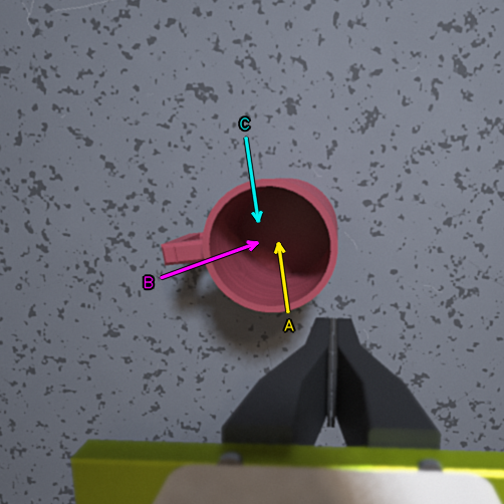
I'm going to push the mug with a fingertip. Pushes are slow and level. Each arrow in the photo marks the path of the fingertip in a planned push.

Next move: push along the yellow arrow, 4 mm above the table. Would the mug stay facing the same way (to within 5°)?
Yes
